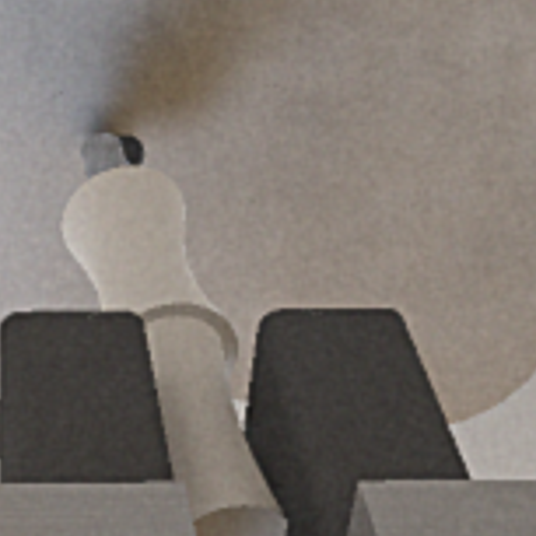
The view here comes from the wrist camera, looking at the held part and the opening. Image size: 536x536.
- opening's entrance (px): (121, 155)
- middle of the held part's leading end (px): (100, 149)
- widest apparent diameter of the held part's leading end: 42 px
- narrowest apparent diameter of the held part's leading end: 35 px
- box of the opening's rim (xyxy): [98, 134, 144, 175]
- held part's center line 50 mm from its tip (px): (206, 472)
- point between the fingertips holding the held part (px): (193, 384)
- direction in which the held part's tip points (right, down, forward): [-0.08, -0.66, 0.75]
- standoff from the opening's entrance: 2.0 mm
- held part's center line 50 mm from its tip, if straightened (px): (155, 435)
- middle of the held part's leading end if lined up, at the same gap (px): (123, 163)
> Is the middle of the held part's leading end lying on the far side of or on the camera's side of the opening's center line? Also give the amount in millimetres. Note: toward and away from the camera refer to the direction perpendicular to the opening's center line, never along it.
camera's side, 2.2 mm
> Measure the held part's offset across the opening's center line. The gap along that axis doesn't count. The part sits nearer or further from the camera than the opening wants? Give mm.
Nearer, 2.2 mm.
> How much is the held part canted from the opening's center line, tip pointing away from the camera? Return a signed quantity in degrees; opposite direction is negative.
-5.7
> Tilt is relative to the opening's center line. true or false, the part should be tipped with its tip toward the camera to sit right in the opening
false
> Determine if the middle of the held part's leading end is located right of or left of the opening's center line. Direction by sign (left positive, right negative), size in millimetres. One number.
2.0
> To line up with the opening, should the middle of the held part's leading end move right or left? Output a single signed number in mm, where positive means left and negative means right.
-2.0
